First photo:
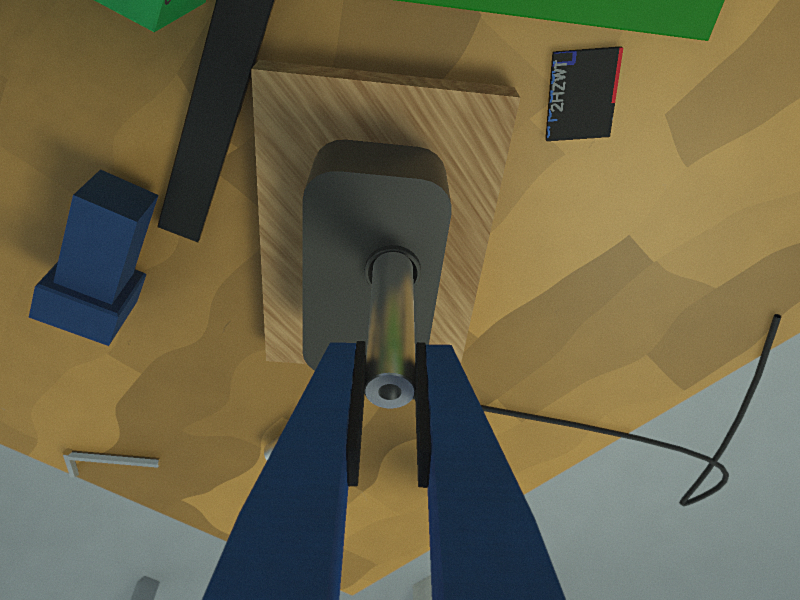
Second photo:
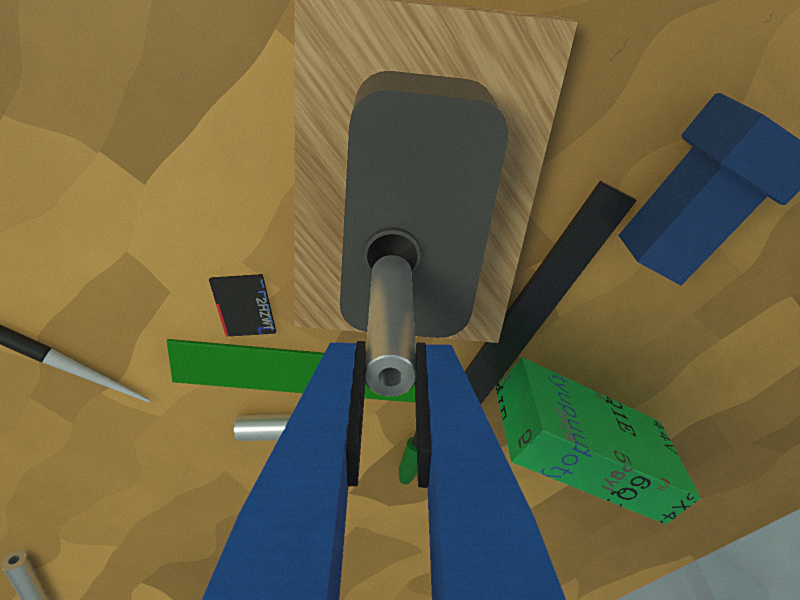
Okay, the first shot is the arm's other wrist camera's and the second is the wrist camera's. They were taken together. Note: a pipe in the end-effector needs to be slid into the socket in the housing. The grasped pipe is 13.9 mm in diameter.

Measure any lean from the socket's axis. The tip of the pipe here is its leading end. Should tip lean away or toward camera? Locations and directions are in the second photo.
toward
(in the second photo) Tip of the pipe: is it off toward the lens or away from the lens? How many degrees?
Away from the lens, 2°
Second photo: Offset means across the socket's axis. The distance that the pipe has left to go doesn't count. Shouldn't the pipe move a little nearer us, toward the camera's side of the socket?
Yes
